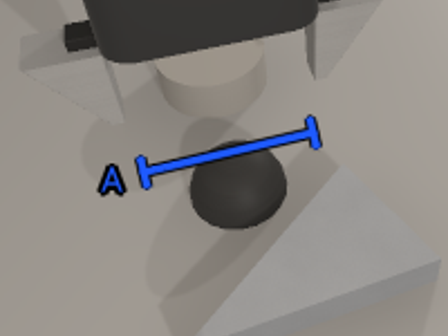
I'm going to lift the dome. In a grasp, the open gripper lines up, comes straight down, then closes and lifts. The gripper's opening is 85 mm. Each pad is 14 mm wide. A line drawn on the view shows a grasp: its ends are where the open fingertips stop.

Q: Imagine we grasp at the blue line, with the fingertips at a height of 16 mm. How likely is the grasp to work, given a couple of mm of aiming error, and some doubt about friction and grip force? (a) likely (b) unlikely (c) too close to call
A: b
